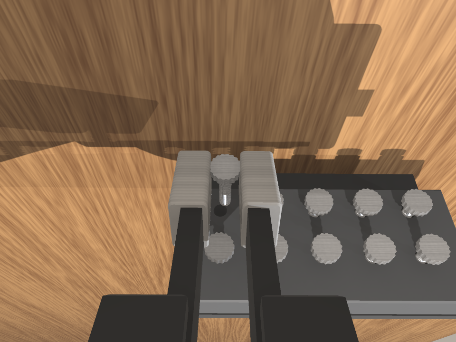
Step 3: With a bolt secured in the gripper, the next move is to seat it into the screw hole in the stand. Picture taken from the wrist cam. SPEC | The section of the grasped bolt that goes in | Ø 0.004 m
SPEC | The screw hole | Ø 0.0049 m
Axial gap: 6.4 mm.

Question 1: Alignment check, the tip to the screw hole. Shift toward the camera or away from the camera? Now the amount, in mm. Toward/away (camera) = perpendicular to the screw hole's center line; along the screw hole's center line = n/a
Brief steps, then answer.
Tip at [225, 201], screw hole at [220, 210]
Gap along the axis ≈ 6.4 mm
Pushed straight in, it lands at [225, 209]
Its miss has a component of 0.5 px away from the camera
Scale that way ≈ 2.45 px/mm
Offset = 0.5 / 2.45 = 0.2 mm
Answer: 0.2 mm toward

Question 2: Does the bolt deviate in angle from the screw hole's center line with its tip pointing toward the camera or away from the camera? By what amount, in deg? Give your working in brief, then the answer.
Tip at [225, 201]
20 mm back along its center line: [225, 168]
If it were straight, that would be at [225, 168]
The difference has a component of 0.0 px toward the camera
At about 2.72 px/mm, that's 0.0 / 2.72 = 0.0 mm
Its tail end leans asin(0.0 / 20) = 0° that way
Answer: 0°

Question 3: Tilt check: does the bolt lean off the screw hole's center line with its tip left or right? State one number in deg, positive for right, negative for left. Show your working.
Tip at [225, 201]
20 mm back along its center line: [225, 168]
If it were straight, that would be at [225, 168]
The difference has a component of 0.0 px left
At about 3.31 px/mm, that's 0.0 / 3.31 = 0.0 mm
Its tail end leans asin(0.0 / 20) = 0° that way
Answer: 0
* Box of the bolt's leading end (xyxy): [219, 196, 230, 206]
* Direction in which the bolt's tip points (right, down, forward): [-0.01, 0.57, 0.82]
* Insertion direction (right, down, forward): [-0.01, 0.57, 0.82]
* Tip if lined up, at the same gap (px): [220, 201]
